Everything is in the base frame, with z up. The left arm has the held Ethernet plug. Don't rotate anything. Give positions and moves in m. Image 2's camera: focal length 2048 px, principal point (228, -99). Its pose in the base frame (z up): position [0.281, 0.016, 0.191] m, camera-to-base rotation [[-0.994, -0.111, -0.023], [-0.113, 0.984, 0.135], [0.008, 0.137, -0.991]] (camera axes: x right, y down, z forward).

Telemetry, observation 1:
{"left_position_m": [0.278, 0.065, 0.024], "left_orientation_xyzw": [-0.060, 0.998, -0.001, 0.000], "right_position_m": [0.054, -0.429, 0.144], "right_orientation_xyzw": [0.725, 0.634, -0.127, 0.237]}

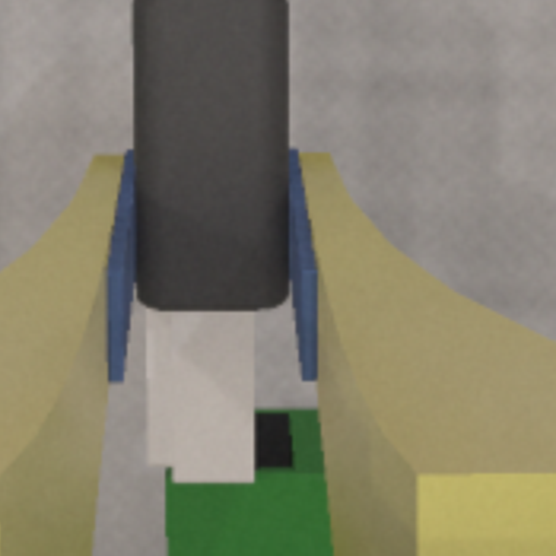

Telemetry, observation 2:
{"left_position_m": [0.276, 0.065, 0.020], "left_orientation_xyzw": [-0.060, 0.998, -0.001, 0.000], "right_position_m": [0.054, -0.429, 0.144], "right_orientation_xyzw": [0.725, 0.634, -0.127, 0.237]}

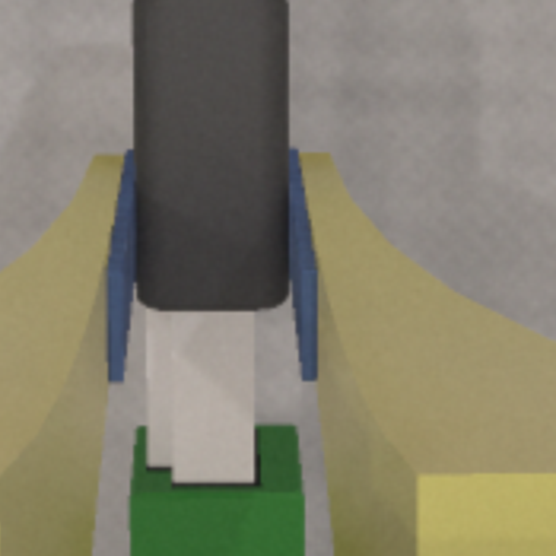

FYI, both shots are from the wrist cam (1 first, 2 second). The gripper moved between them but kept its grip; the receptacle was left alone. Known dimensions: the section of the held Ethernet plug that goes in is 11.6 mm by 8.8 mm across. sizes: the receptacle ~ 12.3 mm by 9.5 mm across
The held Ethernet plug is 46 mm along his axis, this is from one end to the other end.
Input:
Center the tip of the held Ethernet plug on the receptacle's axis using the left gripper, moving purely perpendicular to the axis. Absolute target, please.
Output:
[0.276, 0.065, 0.020]
